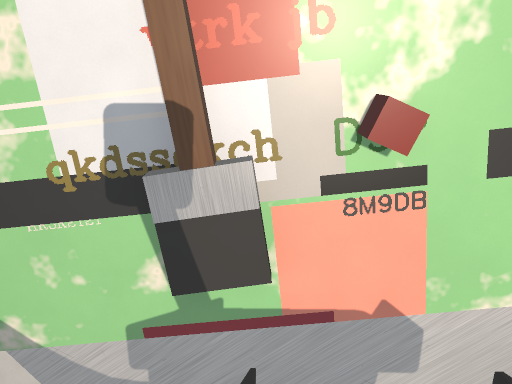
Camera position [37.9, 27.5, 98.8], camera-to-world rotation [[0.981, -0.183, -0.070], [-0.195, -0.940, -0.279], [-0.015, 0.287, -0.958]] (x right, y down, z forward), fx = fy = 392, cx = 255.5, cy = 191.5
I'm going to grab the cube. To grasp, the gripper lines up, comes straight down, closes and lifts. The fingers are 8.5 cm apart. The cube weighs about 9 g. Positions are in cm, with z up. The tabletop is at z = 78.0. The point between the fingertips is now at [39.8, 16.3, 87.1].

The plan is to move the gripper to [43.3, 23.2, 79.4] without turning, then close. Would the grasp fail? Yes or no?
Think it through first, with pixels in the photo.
Open fingertips: [300, 140] and [473, 140]
Their height above the table: 1.4 cm
Way in: clear.
The fingers overlap it by 0.8 cm from their tips.
Width at the pads: 2.4 cm
Once gripped, the pads press on it about 10° from head-on.
Weight: about 9 g
Center of mass: [391, 124], 0.8 cm horizontally from the middle of where it's gripped
The pads can hold that.
Answer: No

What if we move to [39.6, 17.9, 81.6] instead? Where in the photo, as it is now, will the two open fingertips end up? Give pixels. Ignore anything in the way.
[245, 268] and [421, 269]

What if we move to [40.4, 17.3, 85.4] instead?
[265, 326] and [482, 328]

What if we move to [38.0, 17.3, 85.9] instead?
[204, 342] and [425, 344]
